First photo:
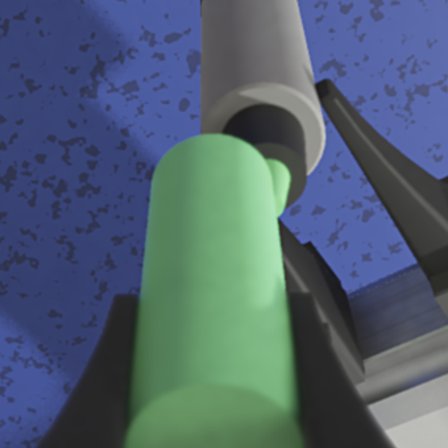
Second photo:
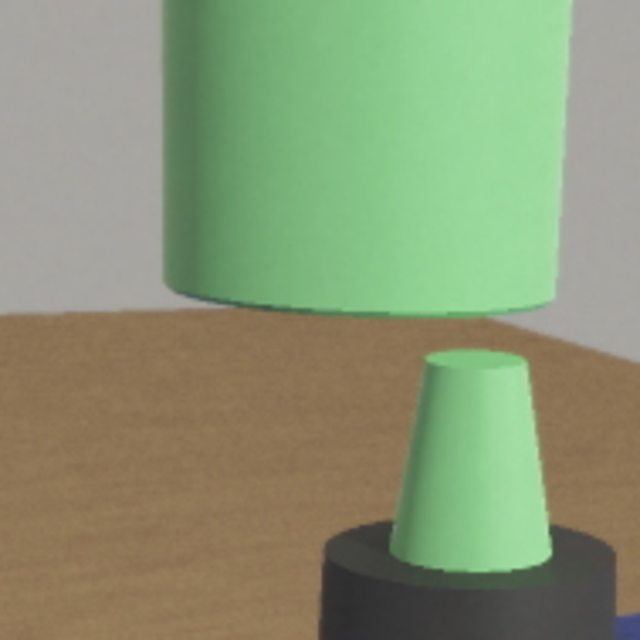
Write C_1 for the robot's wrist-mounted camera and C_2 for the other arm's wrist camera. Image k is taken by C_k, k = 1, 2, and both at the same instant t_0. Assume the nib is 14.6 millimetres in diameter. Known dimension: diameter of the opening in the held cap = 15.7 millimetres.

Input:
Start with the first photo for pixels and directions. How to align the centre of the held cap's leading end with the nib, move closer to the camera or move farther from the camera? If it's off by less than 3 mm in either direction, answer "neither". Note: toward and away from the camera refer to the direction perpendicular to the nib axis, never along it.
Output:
farther

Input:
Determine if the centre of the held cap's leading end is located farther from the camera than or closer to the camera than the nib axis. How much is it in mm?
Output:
5 mm closer
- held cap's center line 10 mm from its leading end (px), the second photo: x=365, y=62

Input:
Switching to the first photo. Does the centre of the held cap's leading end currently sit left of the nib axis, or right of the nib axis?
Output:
left

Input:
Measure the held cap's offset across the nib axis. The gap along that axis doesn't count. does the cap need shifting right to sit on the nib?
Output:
yes
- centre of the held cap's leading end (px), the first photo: x=211, y=188
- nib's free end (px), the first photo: x=269, y=206

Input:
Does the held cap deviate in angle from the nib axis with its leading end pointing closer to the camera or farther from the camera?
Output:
farther

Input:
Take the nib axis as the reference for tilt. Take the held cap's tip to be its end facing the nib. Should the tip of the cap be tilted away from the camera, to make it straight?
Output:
No
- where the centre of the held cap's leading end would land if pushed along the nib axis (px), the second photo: x=358, y=324
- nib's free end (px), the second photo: x=475, y=359
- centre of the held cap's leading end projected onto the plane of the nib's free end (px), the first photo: x=211, y=183
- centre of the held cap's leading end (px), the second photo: x=359, y=292
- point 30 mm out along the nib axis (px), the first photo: x=282, y=329
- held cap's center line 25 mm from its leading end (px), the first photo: x=212, y=280
